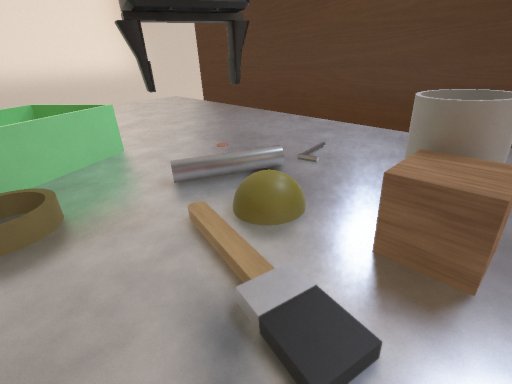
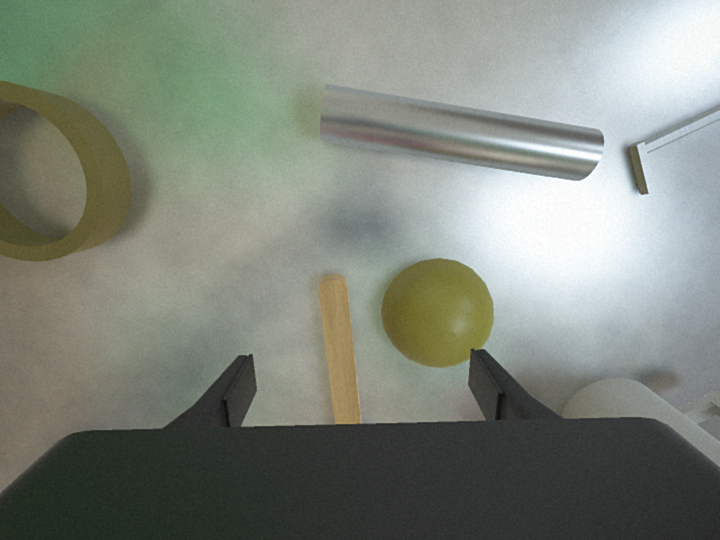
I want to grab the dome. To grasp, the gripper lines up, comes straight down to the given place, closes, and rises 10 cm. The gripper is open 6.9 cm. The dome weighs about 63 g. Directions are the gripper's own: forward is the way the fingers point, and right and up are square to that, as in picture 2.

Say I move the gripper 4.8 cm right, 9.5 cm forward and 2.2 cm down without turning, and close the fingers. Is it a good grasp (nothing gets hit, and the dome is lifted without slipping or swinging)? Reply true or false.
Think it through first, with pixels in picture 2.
Open fingertips: [383, 313] and [497, 311]
Their height above the table: 2.2 cm
Way in: clear.
The fingers overlap it by 1.5 cm from their tips.
They meet a corner or a slope.
That's too steep for friction to hold.
Answer: false

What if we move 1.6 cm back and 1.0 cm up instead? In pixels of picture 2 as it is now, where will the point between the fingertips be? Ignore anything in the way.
[362, 372]

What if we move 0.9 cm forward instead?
[361, 354]
